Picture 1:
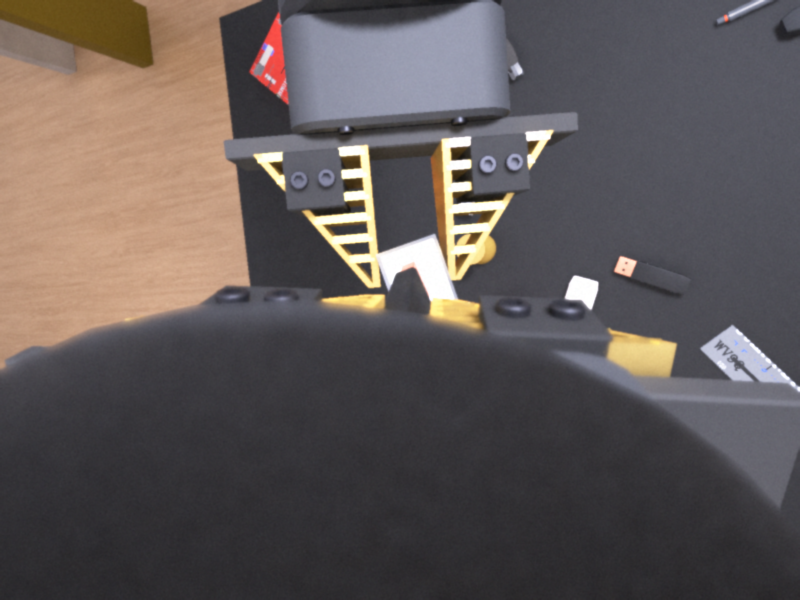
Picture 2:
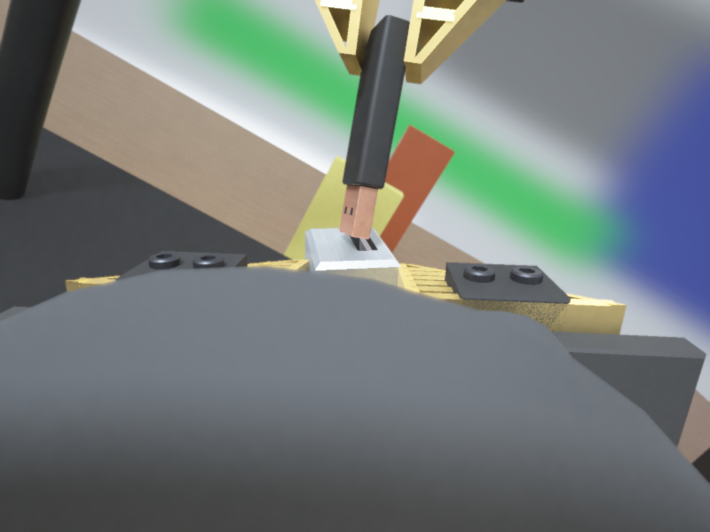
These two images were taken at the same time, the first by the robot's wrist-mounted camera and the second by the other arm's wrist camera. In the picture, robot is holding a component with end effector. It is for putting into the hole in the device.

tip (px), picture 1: (416, 280)
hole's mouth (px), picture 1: (409, 289)
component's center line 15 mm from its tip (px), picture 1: (413, 295)
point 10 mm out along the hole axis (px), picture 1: (410, 289)
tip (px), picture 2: (353, 235)
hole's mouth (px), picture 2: (362, 241)
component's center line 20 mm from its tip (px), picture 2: (367, 153)
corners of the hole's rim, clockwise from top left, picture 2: (348, 233), (367, 233), (378, 250), (357, 251)
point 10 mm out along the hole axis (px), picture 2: (364, 203)
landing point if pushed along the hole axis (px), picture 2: (353, 244)
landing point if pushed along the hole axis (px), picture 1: (415, 280)
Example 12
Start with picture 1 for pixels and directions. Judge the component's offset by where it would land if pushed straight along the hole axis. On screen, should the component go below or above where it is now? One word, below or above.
below
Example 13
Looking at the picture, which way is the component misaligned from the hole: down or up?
Up
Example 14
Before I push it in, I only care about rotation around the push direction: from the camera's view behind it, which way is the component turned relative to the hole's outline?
Counterclockwise
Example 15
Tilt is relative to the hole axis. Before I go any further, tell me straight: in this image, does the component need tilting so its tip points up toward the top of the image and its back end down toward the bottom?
No
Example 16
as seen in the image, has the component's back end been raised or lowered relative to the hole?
it's been lowered.
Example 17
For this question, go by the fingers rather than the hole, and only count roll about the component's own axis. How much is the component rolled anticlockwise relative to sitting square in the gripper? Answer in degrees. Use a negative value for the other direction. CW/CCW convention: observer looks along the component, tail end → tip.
25
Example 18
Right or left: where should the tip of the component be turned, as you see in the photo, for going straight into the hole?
left
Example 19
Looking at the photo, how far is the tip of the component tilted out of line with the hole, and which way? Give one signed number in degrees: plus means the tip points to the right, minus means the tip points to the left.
5°
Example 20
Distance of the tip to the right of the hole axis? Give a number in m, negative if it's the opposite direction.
0.0021
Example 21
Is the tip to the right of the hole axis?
yes
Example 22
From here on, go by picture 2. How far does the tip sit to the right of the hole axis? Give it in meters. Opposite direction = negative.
-0.0024
